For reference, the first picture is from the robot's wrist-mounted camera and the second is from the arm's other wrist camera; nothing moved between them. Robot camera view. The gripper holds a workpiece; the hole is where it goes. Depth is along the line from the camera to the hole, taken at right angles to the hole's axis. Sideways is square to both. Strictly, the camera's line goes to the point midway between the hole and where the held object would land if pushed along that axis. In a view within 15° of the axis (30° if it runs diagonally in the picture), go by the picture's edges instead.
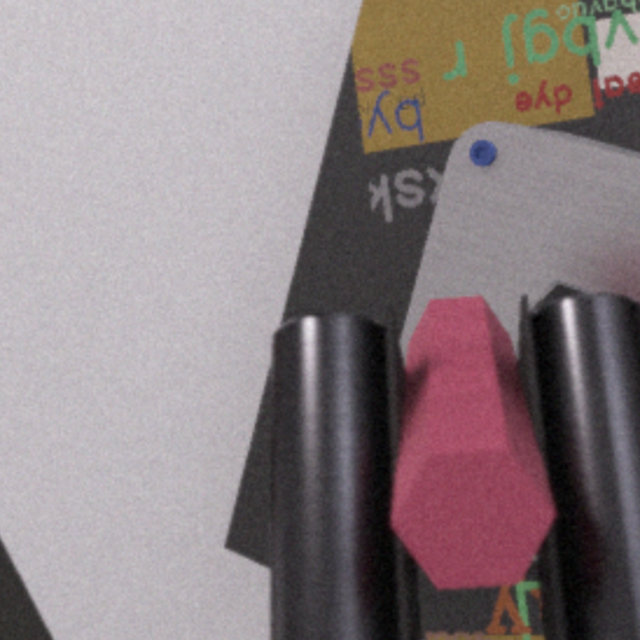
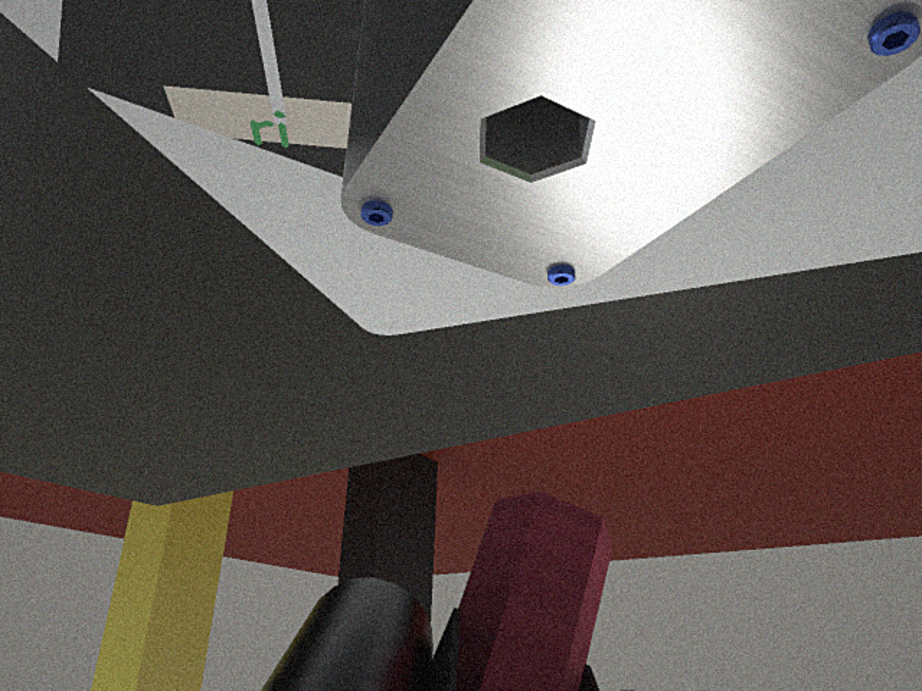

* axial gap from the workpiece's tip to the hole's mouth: 43 mm
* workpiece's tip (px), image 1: (459, 341)
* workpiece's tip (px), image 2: (554, 524)
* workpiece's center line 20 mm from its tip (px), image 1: (463, 397)
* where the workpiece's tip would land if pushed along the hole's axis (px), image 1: (551, 303)

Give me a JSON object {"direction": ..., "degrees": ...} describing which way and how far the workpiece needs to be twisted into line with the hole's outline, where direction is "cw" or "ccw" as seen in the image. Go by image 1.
{"direction": "cw", "degrees": 18.8}

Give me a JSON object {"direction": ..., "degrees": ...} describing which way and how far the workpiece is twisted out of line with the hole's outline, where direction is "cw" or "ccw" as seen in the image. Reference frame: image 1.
{"direction": "ccw", "degrees": 18.8}
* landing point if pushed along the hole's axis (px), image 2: (544, 165)

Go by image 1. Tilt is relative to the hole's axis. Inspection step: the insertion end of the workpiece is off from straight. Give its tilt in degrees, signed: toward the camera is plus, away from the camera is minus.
-15.0°

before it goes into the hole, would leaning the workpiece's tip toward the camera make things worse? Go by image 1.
no
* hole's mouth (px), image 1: (567, 327)
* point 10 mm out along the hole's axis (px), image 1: (550, 335)
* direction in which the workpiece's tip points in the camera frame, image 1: [0.02, -0.12, 0.99]
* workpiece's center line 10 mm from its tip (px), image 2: (525, 624)
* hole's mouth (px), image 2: (535, 142)
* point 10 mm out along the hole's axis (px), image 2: (536, 213)

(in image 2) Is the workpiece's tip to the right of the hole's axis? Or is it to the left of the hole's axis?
right

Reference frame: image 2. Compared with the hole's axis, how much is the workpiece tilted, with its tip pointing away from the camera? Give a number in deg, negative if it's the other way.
14.6

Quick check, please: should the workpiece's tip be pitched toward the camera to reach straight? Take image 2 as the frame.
Yes
